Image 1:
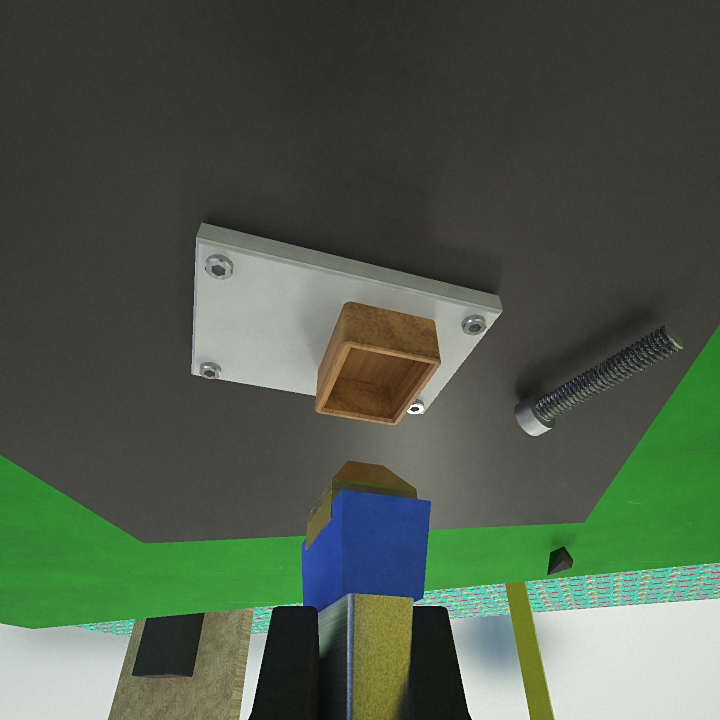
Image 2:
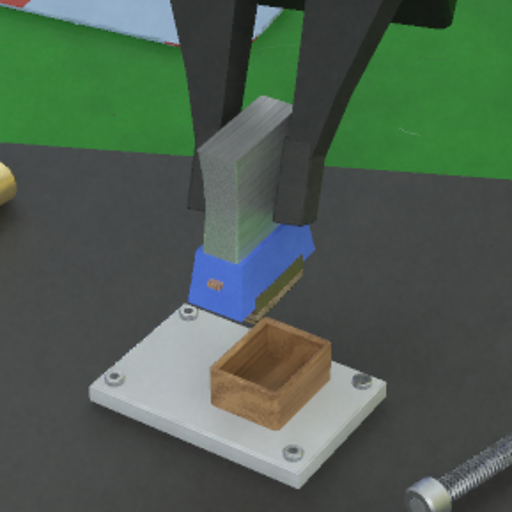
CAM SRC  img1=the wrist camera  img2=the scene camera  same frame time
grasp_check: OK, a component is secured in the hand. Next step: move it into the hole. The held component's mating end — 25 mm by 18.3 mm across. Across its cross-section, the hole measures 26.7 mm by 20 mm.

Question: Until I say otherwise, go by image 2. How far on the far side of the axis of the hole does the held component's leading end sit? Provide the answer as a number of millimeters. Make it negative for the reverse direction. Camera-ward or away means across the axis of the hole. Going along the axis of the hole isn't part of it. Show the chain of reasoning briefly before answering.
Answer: Image 2: tip at (253, 309), hole at (271, 354)
Image 1: tip at (358, 472), hole at (373, 389)
Let g be the gap along the axis, d the offset away from image 2's camera, and s the offset to the right in image 2
s ≈ -5.3 mm
In image 2 it looks 13.0 mm out along the axis: 0.79 g + 0.61 d = 13.0
In image 1 it looks 19.7 mm out along the axis: 0.82 g - 0.56 d - 0.13 s = 19.7
Solving: g = 20.0 mm, d = -4.6 mm
Answer: -4.6
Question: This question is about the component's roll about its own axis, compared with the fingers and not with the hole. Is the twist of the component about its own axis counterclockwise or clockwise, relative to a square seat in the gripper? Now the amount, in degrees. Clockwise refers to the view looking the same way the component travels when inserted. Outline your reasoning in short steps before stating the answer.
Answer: Across its tip, its midline runs from (241, 304) to (266, 314)
Square in the fingers, that would run from (239, 307) to (267, 311)
So it's rolled about 17° clockwise
Answer: clockwise, 17 degrees
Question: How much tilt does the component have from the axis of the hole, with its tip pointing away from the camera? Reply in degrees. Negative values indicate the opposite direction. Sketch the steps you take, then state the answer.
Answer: Tip at (253, 309)
50 mm back along its center line: (249, 165)
If it were straight, that would be at (253, 162)
The difference has a component of 3.2 px toward the camera
At about 1.94 px/mm, that's 3.2 / 1.94 = 1.6 mm
Its tail end leans asin(1.6 / 50) = 2° that way, so its tip points away from the camera
Answer: 2
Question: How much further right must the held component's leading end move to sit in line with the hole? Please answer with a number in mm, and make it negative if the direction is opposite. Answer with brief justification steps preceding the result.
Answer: Tip at (253, 309), hole at (271, 354)
Gap along the axis ≈ 20.1 mm
Pushed straight in, it lands at (253, 364)
Its miss has a component of 17.8 px left
Scale that way ≈ 3.39 px/mm
Offset = 17.8 / 3.39 = 5.3 mm
Answer: 5.3
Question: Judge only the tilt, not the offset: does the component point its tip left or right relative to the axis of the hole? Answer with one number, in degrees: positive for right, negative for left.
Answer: 1
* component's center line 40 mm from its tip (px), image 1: (355, 677)
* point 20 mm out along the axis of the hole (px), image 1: (375, 461)
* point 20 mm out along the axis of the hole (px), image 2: (271, 300)
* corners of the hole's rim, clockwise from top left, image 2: (218, 366), (267, 321), (323, 342), (275, 389)
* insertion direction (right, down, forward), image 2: [-0.01, 0.82, 0.57]
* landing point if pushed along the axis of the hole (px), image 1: (358, 402)
